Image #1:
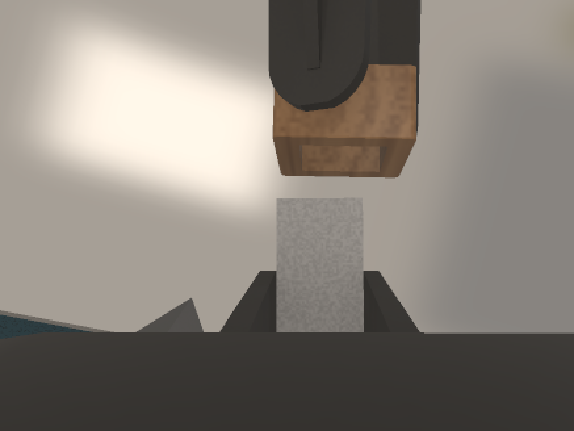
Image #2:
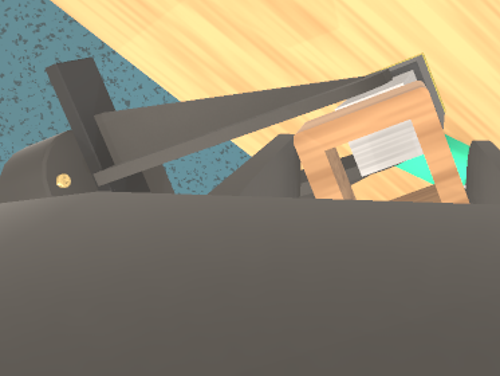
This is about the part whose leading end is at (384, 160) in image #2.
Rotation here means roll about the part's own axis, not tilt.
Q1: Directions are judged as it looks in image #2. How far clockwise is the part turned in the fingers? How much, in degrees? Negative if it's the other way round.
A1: -22
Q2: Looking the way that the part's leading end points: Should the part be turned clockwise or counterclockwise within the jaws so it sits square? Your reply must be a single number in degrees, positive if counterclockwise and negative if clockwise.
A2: -22
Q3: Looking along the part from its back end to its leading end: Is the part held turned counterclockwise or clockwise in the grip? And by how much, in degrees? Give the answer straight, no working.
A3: Counterclockwise, 22°
